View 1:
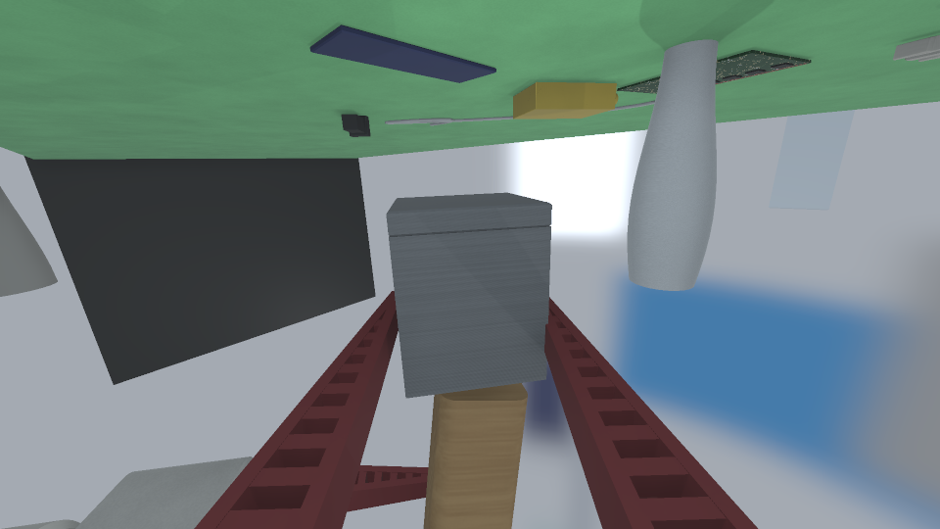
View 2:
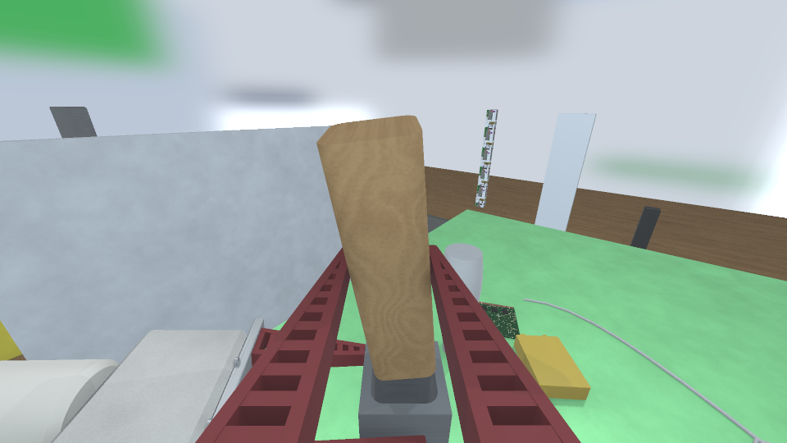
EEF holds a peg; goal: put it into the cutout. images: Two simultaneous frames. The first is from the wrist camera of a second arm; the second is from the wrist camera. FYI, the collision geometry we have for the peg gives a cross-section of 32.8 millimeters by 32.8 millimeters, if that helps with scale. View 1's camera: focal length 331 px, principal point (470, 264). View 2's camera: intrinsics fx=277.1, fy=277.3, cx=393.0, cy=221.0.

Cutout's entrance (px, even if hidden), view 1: (467, 351)
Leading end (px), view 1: (479, 378)
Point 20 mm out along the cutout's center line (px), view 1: (469, 395)
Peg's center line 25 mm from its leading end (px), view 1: (473, 435)
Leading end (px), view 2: (403, 349)
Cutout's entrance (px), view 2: (403, 372)
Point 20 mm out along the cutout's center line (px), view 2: (404, 345)
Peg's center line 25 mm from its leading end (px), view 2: (399, 319)
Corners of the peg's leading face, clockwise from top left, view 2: (376, 327), (429, 323), (437, 376), (373, 381)
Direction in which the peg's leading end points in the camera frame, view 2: [0.11, 0.86, 0.50]
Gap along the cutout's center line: 12.5 mm
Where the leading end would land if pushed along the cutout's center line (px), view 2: (403, 366)
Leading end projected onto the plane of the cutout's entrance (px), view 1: (478, 350)
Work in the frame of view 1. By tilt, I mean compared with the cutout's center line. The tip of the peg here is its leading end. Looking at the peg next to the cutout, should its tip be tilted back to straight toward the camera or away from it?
Its tip should be tilted back toward the camera.
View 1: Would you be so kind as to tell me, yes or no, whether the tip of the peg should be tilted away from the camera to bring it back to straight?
No
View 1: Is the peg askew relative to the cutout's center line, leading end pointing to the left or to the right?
Right
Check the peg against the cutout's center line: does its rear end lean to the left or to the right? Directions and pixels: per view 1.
Left
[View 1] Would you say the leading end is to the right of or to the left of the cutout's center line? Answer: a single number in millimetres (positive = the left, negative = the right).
-4.2
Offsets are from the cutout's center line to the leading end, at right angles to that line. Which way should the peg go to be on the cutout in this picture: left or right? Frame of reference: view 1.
left
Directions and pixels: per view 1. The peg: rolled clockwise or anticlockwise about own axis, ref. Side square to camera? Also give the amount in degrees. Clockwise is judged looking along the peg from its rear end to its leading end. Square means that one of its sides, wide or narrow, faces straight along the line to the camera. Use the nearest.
14° clockwise
